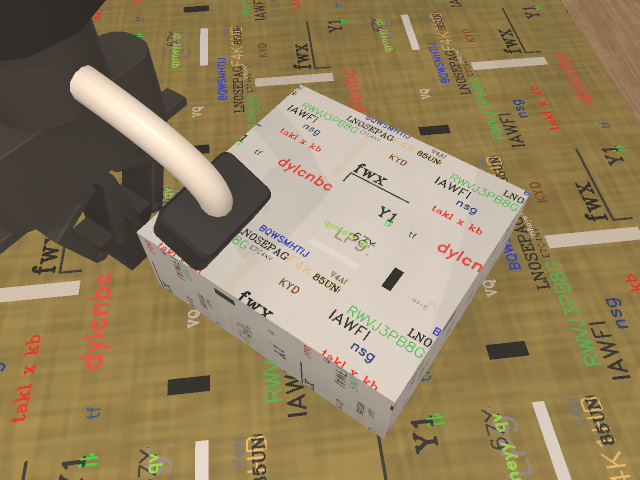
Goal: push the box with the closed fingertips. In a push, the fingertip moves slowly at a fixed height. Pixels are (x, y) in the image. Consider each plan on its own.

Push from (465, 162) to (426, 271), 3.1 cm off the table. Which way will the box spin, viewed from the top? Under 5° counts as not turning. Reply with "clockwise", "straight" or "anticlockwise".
clockwise

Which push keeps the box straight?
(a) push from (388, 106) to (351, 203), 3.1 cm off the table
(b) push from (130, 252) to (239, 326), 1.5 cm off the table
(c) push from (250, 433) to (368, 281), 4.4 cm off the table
(a)

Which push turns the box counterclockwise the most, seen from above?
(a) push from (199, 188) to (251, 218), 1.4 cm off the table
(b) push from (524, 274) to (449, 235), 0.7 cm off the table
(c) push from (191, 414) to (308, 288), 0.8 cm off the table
(b)
